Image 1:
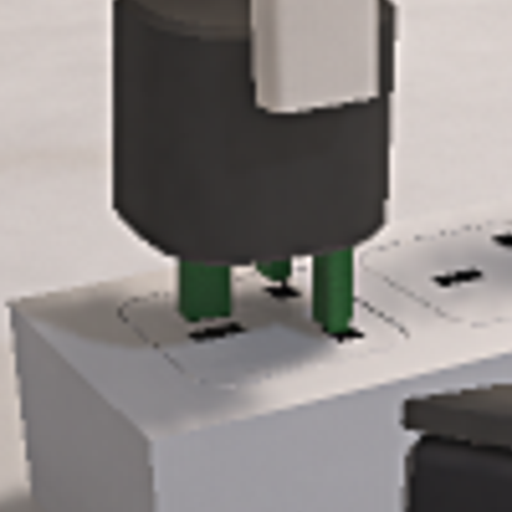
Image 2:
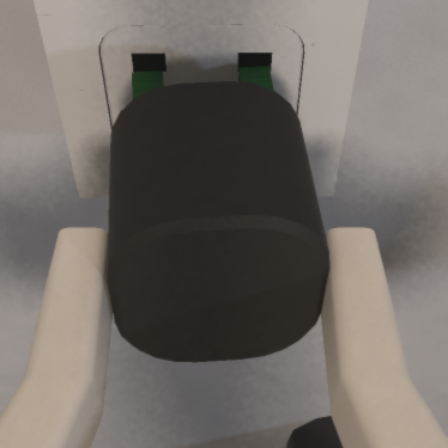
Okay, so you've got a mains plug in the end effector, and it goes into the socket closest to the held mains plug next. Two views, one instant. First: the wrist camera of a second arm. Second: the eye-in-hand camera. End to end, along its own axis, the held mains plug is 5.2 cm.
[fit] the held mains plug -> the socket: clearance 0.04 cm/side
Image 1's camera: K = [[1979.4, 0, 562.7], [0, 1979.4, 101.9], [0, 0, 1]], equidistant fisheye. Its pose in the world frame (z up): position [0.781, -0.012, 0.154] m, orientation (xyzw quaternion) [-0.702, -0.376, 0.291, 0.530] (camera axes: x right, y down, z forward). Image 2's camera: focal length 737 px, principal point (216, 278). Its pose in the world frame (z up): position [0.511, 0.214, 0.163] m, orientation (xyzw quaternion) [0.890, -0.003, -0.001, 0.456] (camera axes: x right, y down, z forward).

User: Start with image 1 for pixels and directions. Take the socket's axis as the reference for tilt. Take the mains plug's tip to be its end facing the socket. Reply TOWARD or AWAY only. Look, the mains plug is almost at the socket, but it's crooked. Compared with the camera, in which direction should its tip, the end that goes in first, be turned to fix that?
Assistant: TOWARD
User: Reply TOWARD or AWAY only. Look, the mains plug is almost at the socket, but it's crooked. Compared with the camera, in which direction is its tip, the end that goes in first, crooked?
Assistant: AWAY
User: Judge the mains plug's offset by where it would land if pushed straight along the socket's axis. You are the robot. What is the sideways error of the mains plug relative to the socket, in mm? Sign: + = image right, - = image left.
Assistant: -1.6 mm
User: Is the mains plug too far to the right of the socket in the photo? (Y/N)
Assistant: N
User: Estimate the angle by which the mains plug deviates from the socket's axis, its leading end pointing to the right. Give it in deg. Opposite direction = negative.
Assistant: -4
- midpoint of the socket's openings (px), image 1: (258, 323)
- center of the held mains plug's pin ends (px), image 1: (247, 309)
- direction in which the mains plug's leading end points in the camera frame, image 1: [-0.07, 0.95, 0.30]
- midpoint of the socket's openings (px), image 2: (202, 97)
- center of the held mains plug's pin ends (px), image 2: (201, 112)
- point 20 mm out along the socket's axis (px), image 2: (201, 163)
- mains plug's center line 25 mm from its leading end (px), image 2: (209, 192)
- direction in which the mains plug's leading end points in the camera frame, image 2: [-0.07, -0.78, 0.62]
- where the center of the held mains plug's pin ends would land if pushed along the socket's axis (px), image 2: (201, 103)
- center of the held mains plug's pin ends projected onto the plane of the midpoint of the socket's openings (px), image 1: (248, 324)
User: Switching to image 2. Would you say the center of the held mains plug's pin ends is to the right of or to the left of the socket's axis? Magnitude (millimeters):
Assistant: 0.2 mm left
